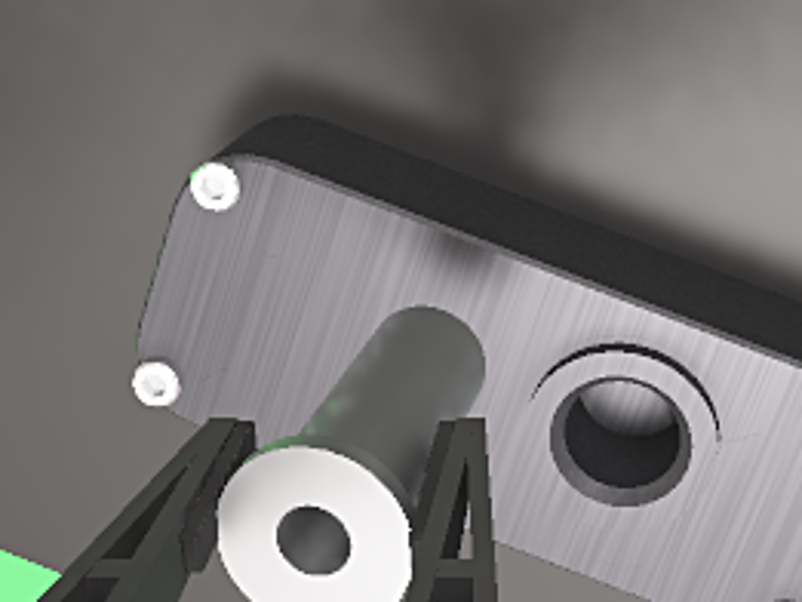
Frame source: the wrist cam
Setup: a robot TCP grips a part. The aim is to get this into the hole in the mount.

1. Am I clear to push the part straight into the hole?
No. Swing the part's rear end 2 degrees right, pivoting on its tip. Move the part 25.9 mm right and 13.2 mm away from the camera. Then guide it straight in.
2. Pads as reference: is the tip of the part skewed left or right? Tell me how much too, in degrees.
Right, 8 degrees
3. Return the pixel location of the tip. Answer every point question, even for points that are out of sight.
(427, 362)
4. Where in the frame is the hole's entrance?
(620, 442)
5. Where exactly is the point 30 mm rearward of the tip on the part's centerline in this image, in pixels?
(322, 526)
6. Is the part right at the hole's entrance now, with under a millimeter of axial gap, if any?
No
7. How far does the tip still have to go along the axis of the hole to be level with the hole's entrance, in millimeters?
19.1 mm
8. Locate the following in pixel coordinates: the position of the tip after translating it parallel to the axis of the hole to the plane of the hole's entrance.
(468, 287)
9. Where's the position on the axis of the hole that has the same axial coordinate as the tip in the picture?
(599, 535)
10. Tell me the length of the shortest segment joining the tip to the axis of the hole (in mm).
29.1 mm
